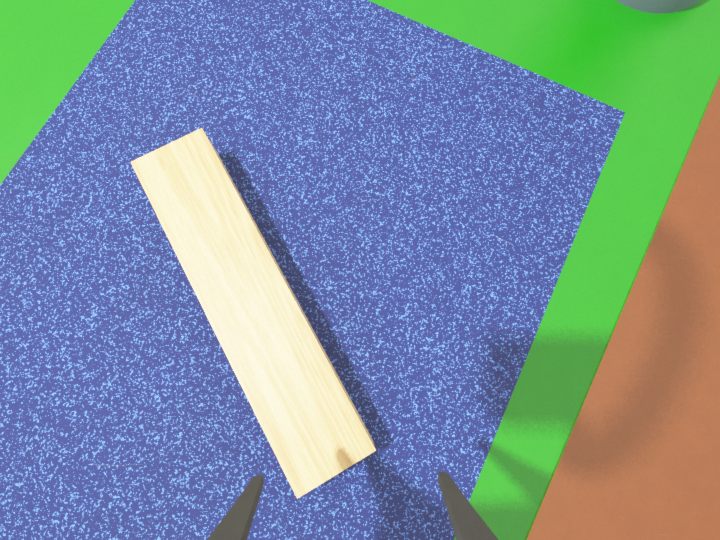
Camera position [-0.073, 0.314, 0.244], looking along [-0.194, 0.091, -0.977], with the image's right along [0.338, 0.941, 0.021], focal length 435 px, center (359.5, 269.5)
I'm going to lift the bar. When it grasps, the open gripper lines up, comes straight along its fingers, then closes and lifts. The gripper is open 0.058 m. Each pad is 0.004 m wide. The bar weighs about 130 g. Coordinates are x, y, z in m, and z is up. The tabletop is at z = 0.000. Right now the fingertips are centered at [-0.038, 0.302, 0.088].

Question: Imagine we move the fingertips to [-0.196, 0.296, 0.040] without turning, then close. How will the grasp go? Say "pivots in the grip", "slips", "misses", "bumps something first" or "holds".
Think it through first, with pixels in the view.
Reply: Open fingertips: [179, 144] and [293, 144]
Their height above the table: 0.040 m
Way in: clear.
Between the pads: nothing. They close 0.012 m short of it.
Answer: misses
